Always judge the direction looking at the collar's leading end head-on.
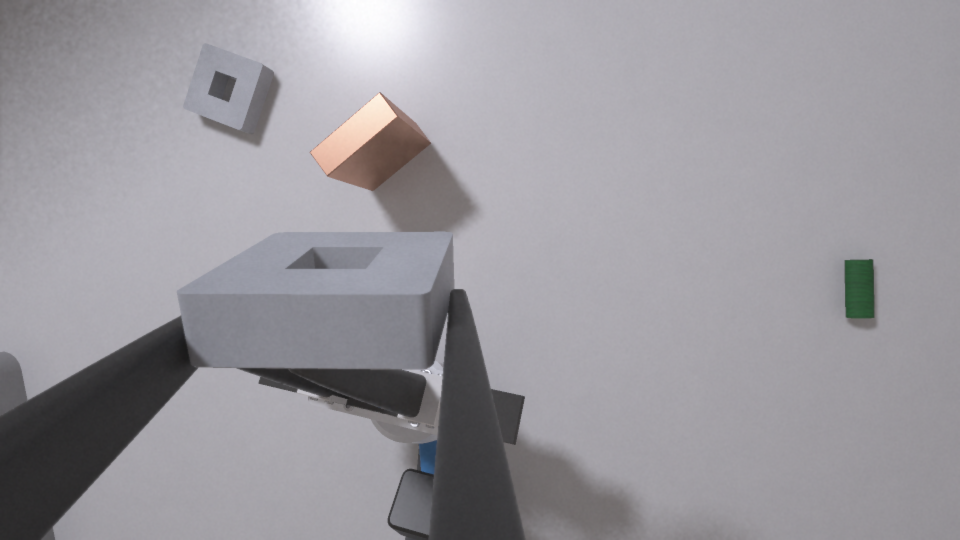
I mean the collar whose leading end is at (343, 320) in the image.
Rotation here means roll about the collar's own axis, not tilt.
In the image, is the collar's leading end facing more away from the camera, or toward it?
away
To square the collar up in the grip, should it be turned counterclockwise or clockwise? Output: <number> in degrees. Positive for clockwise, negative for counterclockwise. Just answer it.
+4
